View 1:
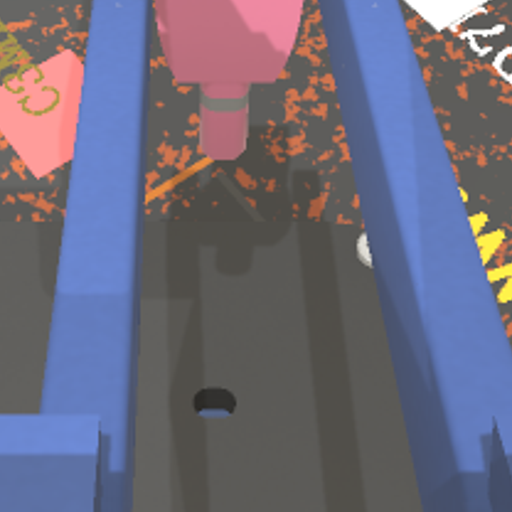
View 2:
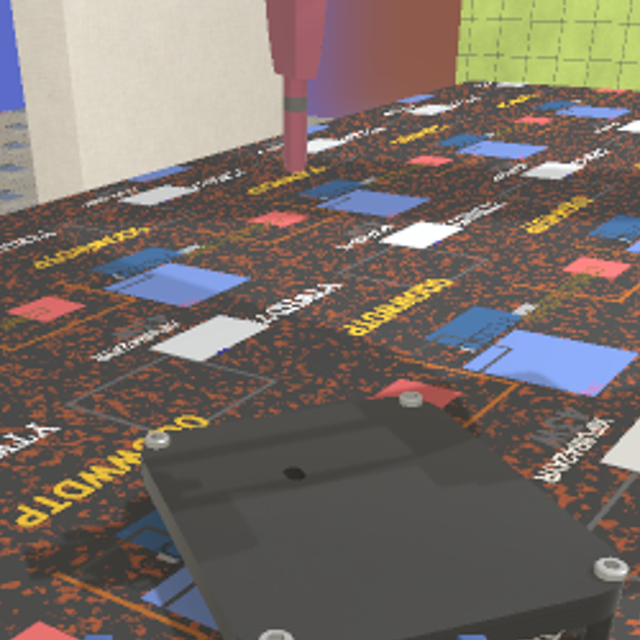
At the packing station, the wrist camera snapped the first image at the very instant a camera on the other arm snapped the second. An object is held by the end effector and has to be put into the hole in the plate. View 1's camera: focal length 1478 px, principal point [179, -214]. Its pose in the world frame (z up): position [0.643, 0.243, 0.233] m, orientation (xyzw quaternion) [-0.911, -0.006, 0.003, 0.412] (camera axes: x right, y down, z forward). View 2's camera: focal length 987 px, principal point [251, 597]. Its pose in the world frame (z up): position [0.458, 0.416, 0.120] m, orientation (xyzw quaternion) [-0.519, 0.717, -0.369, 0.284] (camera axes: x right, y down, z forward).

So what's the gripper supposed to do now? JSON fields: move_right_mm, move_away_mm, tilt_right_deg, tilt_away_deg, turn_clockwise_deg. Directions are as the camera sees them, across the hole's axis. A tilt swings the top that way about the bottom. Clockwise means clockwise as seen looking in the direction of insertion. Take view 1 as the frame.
{"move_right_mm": 0.0, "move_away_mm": 0.0, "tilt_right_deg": 0, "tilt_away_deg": 0, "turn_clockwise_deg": 0}
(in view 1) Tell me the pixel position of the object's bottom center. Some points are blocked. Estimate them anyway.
[222, 150]
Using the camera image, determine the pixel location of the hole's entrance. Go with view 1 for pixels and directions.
[214, 402]
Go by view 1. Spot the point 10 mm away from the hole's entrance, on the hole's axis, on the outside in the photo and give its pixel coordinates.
[215, 370]
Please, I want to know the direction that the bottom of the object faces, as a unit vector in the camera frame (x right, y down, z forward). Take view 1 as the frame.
[0.00, 0.75, 0.66]
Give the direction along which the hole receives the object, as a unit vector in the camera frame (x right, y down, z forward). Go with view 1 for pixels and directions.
[0.00, 0.75, 0.66]
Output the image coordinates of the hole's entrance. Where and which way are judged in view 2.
[294, 473]
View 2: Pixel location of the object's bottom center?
[294, 170]
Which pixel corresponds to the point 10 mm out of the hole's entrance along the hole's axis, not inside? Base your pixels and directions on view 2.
[294, 433]
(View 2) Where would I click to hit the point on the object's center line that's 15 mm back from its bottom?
[294, 81]
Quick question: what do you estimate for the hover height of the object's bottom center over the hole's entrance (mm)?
64.5 mm
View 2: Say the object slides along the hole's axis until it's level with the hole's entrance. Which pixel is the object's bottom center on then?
[294, 473]
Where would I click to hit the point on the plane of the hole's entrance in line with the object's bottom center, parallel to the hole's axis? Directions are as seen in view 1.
[214, 402]
